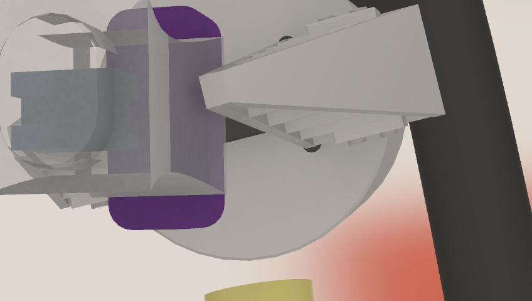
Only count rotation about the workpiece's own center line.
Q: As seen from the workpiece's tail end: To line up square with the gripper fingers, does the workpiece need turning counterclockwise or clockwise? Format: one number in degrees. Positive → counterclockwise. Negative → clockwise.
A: -12

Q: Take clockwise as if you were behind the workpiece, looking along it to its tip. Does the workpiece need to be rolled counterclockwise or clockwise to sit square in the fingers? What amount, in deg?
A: Clockwise, 12°

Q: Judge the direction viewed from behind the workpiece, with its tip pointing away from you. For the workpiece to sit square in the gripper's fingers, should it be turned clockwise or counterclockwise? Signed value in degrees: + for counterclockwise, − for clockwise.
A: -12
